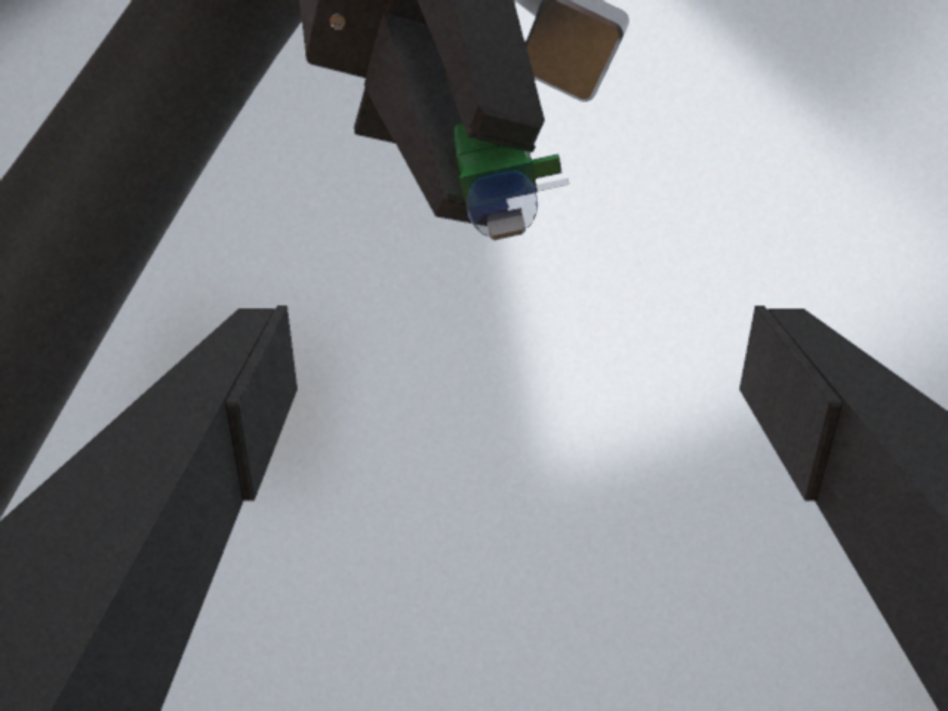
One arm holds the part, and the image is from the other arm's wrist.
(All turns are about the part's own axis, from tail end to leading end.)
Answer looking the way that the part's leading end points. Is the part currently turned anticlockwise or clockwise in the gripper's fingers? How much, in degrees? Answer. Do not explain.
32° clockwise
